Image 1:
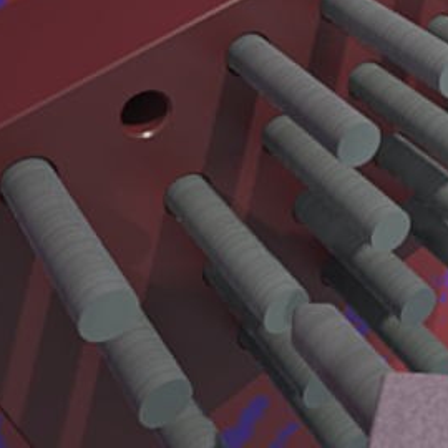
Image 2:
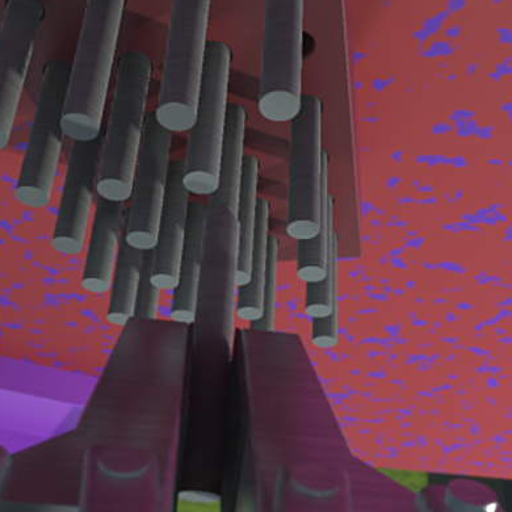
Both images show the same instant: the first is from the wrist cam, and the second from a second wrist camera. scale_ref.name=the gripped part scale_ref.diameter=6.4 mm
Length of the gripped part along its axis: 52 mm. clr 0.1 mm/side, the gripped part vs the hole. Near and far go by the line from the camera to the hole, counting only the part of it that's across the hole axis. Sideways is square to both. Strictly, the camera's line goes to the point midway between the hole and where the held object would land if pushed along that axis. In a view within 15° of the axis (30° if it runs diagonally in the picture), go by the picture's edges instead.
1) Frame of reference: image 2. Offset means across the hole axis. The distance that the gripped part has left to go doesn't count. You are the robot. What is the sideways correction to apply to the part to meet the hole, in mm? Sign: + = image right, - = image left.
+12 mm

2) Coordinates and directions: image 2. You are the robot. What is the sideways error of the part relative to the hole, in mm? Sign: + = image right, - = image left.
-12 mm

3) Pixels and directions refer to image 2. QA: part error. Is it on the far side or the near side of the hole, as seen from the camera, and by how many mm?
Far side, 3 mm

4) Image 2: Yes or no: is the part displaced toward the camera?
No

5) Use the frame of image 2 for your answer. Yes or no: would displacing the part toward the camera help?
Yes
